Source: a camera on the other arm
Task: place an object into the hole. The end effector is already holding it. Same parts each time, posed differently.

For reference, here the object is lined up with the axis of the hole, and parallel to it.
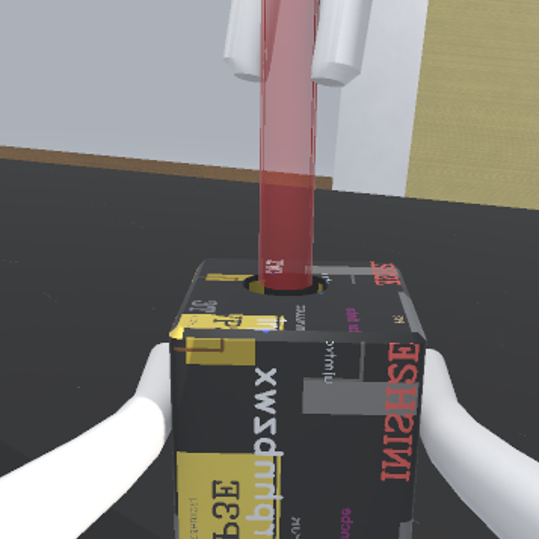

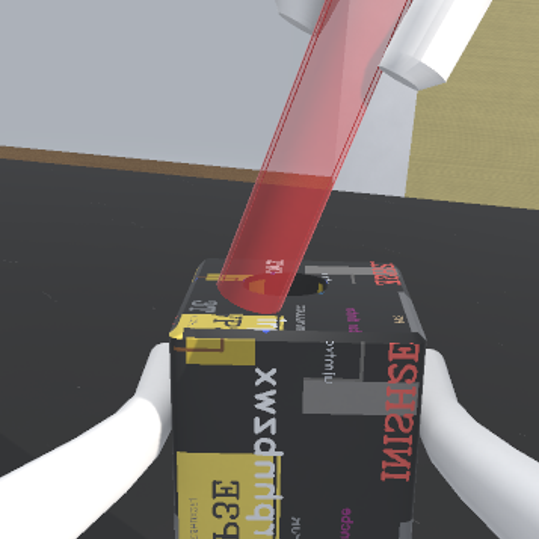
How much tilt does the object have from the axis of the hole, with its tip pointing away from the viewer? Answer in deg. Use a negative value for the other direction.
10
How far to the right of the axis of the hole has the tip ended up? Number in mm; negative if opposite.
-4.9
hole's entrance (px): [285, 283]
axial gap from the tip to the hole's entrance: 7.6 mm

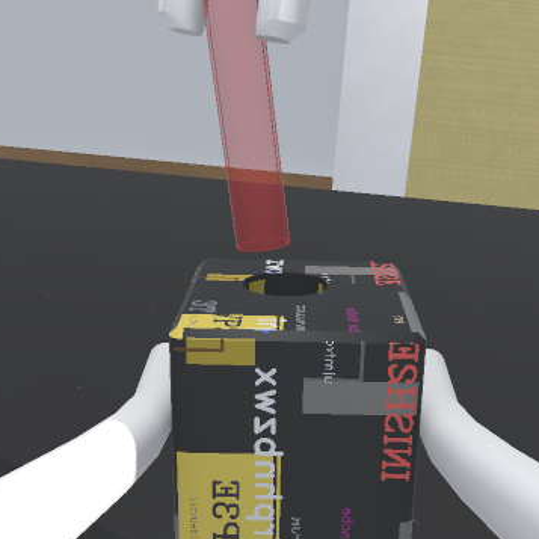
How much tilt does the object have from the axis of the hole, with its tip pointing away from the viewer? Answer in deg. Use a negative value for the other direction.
0
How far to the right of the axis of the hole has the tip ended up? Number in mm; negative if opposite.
-3.6
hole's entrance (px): [285, 283]
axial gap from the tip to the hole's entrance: 6.3 mm

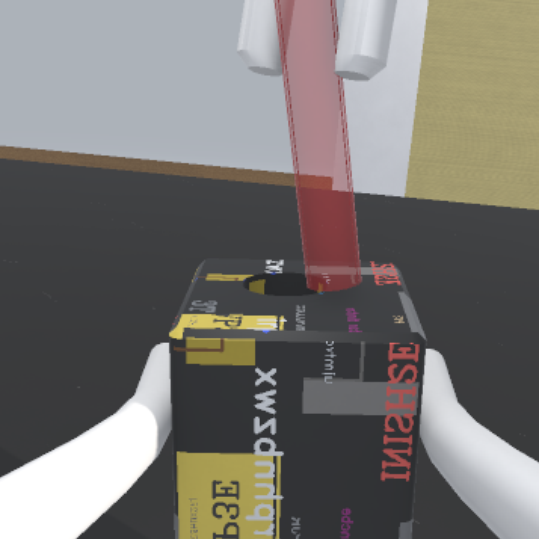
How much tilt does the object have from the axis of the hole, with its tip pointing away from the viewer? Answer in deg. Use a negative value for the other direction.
0
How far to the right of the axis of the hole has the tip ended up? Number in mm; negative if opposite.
7.7
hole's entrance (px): [285, 283]
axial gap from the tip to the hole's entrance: 1.7 mm

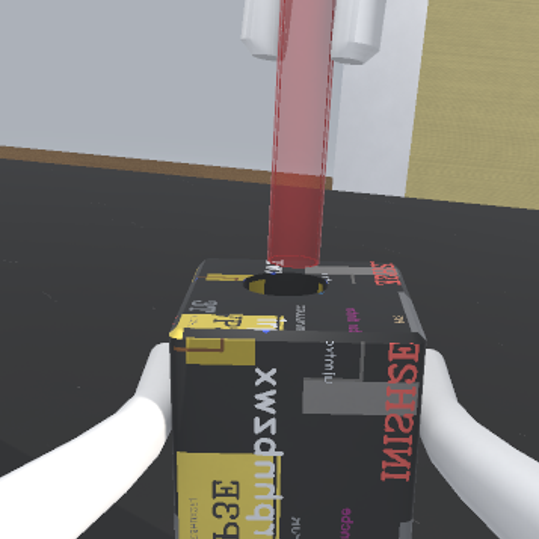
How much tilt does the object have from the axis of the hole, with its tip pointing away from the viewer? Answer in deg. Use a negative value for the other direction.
0
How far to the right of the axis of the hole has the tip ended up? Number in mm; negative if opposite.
1.2
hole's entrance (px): [285, 283]
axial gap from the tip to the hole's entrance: 3.0 mm

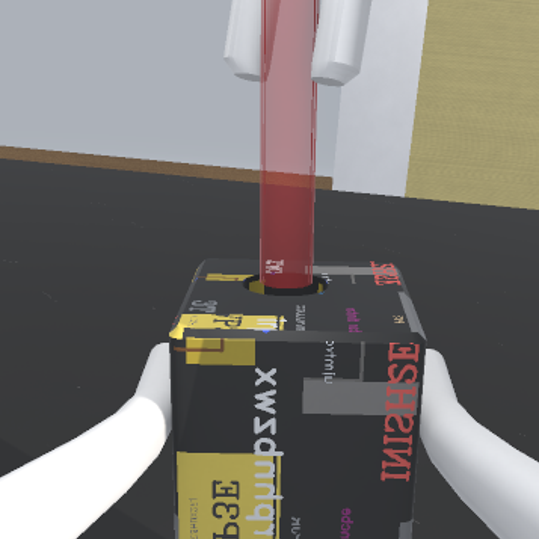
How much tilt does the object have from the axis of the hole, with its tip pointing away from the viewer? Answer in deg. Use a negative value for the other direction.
0
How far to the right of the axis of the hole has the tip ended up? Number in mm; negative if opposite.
0.1
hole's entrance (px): [285, 283]
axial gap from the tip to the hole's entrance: 0.2 mm

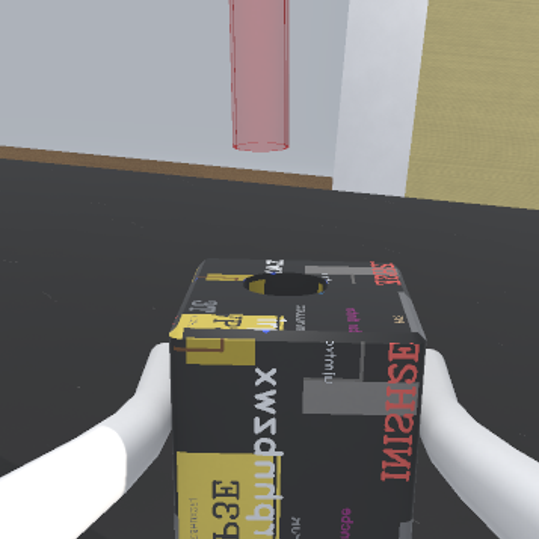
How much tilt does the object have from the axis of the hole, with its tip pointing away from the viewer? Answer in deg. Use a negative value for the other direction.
2
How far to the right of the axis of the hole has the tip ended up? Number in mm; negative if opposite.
-4.0
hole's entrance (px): [285, 283]
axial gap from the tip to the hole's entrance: 21.6 mm

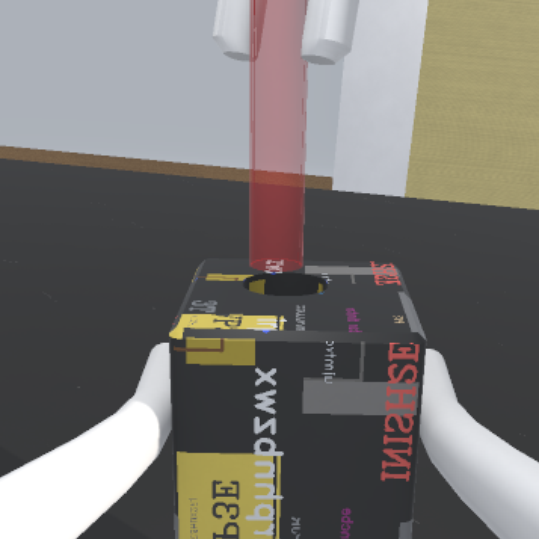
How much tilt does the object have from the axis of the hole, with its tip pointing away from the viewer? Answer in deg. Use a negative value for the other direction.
0
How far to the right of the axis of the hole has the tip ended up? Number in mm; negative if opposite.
-1.5
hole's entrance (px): [285, 283]
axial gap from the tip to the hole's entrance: 3.2 mm
